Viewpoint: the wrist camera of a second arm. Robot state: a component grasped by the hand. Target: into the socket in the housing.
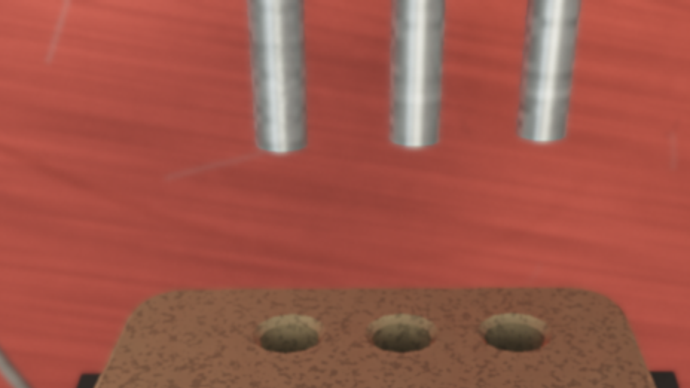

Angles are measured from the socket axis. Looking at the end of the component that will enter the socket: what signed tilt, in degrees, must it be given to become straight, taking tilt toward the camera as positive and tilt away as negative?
-5.0°
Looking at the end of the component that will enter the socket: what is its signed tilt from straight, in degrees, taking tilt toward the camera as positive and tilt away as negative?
5.0°
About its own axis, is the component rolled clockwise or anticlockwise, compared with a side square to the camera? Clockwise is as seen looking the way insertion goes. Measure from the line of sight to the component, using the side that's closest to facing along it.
anticlockwise
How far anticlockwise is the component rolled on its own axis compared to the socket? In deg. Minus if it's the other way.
11.5
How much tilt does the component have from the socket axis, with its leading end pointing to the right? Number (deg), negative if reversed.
-1.4
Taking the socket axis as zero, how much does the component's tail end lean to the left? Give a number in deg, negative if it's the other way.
-1.4
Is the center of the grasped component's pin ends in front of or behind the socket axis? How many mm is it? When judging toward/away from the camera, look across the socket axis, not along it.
2 mm in front
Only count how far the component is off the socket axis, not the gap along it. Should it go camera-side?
No.
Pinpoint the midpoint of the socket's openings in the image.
(401, 332)
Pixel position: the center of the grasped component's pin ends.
(414, 139)
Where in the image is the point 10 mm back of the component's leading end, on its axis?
(418, 21)
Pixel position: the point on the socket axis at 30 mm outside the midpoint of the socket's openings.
(401, 38)
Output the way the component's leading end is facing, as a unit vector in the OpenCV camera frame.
[-0.01, 0.86, 0.51]
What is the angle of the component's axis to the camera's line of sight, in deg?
75.1
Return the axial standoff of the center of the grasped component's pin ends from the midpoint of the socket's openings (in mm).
22
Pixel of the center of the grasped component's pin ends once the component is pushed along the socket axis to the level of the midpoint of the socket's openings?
(412, 341)
